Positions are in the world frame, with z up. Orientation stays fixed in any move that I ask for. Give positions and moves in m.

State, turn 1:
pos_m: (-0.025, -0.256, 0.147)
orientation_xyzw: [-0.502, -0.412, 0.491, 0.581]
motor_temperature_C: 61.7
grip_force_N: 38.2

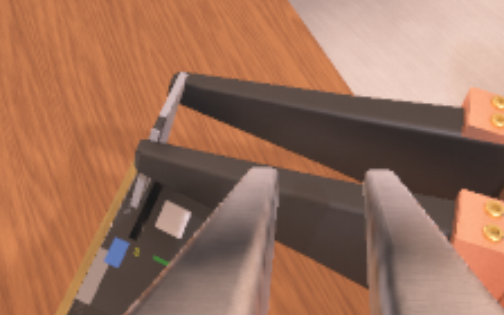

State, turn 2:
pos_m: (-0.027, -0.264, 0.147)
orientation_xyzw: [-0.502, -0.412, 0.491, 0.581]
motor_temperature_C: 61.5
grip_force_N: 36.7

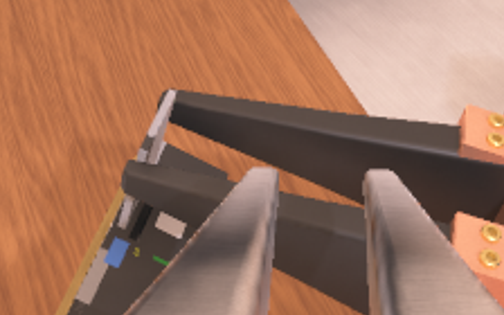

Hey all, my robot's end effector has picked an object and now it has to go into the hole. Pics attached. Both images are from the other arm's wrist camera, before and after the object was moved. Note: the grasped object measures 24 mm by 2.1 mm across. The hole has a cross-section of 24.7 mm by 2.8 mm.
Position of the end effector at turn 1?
(-0.025, -0.256, 0.147)
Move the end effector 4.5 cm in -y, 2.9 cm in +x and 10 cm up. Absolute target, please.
(0.002, -0.309, 0.247)
